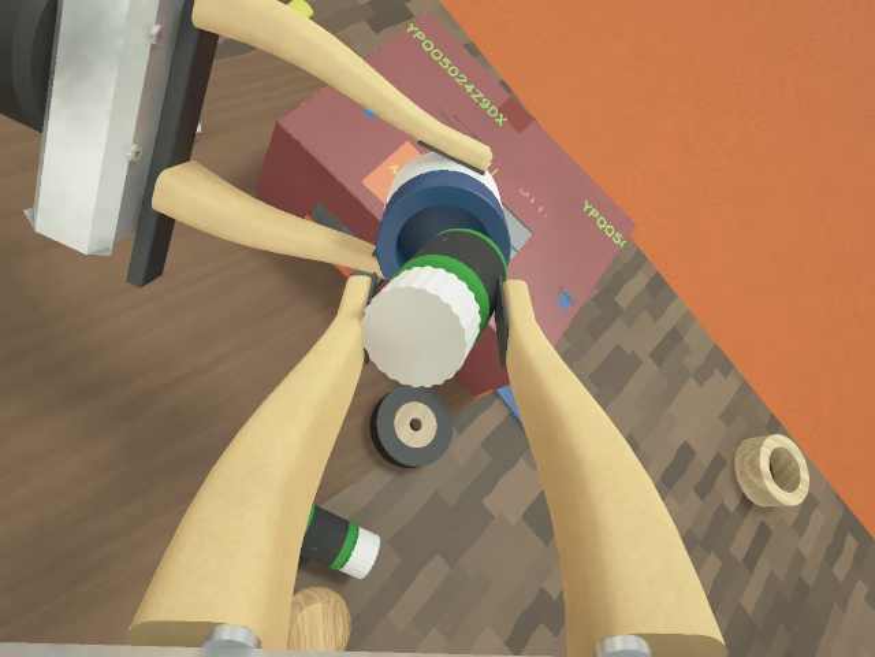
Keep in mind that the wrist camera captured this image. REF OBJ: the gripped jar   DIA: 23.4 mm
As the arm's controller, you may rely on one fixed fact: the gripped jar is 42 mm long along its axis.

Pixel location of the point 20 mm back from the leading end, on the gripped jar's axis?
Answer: (442, 298)

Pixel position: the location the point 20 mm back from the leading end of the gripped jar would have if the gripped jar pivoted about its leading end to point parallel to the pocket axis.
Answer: (466, 305)

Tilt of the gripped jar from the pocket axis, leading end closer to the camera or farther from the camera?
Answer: Farther

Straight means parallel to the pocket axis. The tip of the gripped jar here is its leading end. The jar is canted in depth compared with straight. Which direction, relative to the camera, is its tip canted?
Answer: Away from the camera

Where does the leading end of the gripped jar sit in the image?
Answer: (464, 270)

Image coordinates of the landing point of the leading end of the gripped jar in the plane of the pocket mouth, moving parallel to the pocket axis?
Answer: (463, 251)

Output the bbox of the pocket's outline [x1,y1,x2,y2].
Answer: [395, 205, 491, 294]

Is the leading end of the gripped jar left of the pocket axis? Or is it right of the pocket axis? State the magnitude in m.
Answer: 0.0055 m right

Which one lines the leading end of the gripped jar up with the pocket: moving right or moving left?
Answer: Left

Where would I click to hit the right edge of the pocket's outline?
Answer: (491, 249)

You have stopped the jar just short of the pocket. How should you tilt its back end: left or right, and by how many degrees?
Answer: Right, 16°

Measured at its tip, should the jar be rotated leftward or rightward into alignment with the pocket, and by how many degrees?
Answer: Leftward, 16°

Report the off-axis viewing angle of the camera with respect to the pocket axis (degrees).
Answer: 22

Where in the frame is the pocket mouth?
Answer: (443, 251)

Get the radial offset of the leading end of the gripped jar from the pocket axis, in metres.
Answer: 0.0055

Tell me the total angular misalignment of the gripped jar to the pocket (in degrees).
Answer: 16
